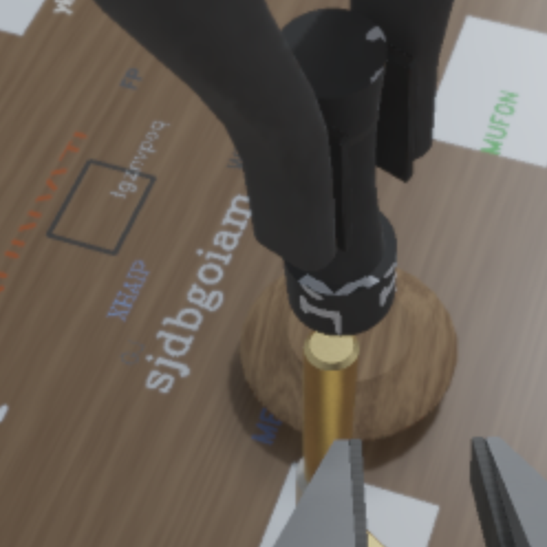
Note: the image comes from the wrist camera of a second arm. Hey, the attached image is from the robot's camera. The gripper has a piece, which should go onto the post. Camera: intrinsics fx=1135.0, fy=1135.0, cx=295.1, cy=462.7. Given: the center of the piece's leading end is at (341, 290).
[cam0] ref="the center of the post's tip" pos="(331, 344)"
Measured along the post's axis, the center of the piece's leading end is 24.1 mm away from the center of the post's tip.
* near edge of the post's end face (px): (330, 362)
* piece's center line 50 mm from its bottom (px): (330, 68)
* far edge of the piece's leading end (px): (343, 244)
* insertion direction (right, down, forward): [0.01, 0.46, 0.89]
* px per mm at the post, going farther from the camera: 4.6
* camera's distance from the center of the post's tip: 20.7 cm
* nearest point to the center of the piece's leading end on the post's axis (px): (334, 261)
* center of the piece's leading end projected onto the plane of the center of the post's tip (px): (337, 370)
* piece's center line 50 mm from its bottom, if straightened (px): (353, 43)

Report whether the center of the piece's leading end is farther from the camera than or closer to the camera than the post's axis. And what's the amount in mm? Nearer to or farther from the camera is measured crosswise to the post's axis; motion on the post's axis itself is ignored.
closer, 5.7 mm

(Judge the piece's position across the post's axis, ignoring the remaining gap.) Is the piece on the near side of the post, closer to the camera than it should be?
Yes

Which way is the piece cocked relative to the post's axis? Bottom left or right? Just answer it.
right

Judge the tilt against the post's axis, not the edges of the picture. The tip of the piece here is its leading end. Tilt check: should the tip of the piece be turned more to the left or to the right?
left

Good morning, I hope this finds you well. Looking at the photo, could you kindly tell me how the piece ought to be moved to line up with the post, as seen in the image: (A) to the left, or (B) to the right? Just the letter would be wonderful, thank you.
A

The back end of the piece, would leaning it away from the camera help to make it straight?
Yes
